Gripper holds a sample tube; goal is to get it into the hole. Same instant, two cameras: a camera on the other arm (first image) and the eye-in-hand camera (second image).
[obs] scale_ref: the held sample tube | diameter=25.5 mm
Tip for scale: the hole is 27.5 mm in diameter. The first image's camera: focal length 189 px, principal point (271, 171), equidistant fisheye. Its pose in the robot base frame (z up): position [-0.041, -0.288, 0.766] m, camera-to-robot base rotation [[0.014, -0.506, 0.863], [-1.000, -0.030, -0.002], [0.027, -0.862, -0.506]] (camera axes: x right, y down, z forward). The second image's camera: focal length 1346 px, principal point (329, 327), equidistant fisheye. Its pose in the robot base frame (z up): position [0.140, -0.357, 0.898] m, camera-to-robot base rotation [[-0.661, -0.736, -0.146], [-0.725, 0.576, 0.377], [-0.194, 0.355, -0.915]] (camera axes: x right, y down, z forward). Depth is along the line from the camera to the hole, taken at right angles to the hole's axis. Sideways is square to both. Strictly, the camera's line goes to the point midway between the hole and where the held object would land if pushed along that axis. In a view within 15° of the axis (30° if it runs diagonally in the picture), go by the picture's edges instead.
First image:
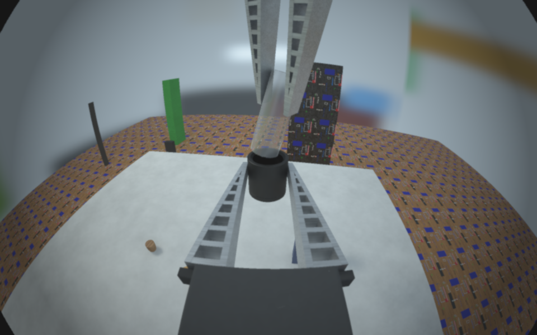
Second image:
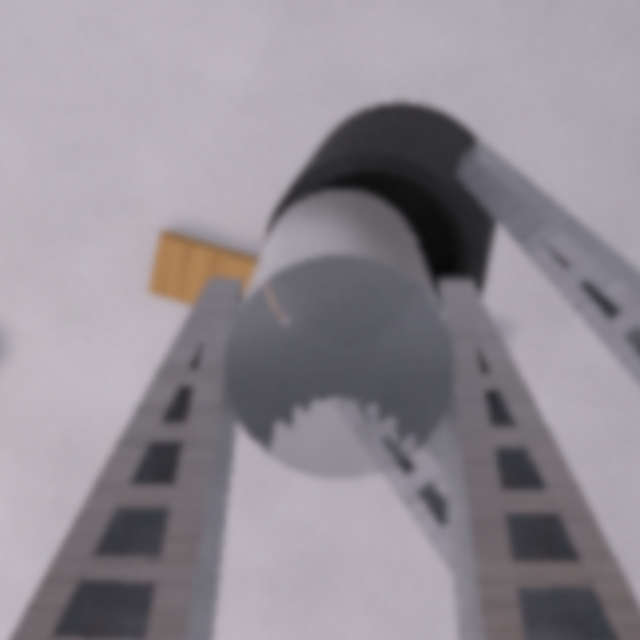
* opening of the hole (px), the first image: (268, 156)
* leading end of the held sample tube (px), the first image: (264, 151)
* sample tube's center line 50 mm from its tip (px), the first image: (280, 98)
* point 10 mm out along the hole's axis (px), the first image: (268, 146)
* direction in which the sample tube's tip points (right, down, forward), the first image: [-0.27, 0.83, 0.49]
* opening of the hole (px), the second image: (373, 263)
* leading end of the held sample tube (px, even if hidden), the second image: (340, 267)
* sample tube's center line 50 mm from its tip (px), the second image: (340, 329)
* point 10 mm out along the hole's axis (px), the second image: (364, 284)
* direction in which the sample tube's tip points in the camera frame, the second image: [0.01, -0.20, 0.98]
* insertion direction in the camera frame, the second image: [0.18, -0.38, 0.91]
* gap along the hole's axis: 3.0 mm
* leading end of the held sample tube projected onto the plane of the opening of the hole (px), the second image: (343, 261)
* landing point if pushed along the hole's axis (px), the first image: (264, 154)
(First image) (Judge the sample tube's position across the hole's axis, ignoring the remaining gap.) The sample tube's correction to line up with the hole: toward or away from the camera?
Toward
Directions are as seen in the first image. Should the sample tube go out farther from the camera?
No
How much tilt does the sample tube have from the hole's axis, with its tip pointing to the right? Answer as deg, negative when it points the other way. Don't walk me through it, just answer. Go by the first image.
-14
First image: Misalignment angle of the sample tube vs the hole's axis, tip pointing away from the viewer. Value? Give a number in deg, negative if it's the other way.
-1
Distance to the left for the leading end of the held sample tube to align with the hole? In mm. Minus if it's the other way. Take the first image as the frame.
-3.5
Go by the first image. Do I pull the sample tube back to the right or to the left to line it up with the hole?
right
